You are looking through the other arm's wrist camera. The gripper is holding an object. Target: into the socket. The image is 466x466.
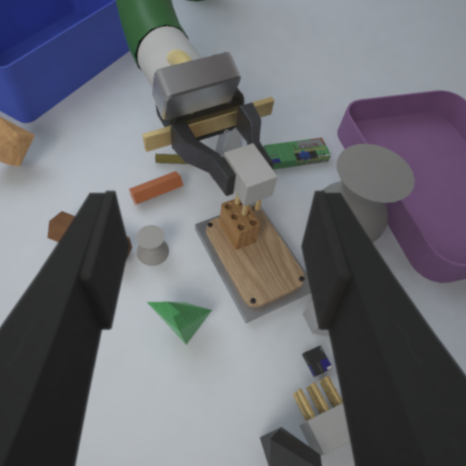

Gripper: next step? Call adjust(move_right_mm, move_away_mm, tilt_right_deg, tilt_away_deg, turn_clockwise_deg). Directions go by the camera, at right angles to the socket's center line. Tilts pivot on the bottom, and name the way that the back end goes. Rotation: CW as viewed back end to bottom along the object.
adjust(-0.3, 0.3, 0, 0, 0)

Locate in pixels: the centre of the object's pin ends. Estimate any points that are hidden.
(243, 199)

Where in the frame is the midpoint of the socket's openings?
(240, 214)

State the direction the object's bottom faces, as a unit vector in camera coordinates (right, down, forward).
[-0.05, 0.54, 0.84]

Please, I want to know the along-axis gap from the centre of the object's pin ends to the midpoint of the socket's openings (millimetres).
20.8

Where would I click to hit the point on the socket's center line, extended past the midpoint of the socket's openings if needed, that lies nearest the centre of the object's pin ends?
(243, 199)

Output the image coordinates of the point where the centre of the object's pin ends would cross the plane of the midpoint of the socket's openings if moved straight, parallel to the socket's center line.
(241, 214)
